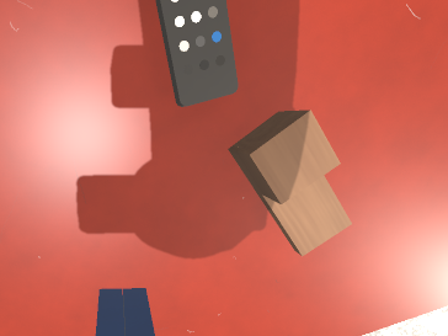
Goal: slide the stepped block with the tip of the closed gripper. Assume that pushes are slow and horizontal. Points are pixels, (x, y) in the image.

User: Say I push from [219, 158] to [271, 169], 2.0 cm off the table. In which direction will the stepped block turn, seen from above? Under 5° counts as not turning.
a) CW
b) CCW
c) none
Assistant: a
